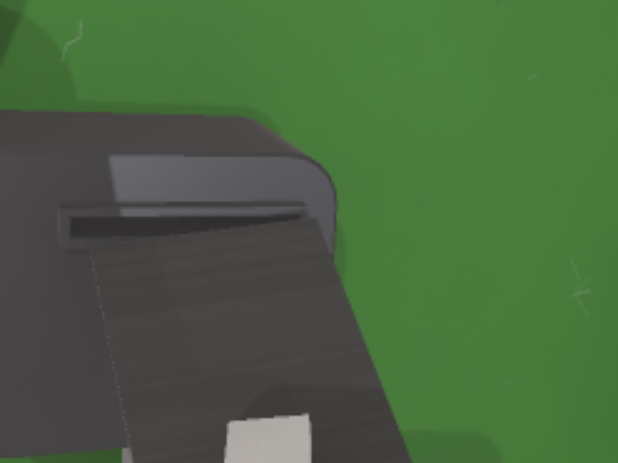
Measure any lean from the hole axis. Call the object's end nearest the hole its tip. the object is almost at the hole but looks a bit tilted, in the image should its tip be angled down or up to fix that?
its tip should be angled down.
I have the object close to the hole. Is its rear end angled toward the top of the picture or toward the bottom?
Bottom
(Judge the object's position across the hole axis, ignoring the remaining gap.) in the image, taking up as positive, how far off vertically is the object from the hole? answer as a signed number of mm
-1 mm
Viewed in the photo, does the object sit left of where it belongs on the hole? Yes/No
No
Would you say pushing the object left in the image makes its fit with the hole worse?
No
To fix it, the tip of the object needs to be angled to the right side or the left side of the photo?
It needs to be angled to the left side.
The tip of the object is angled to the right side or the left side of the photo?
It is angled to the right side.
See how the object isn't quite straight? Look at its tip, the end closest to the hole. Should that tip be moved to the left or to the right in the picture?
Left
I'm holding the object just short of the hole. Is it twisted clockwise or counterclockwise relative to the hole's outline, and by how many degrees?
Counterclockwise, 8 degrees.
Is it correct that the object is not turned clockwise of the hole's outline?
Yes
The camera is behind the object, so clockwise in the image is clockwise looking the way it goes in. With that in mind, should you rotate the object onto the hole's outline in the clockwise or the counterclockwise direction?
Rotate it in the clockwise direction.
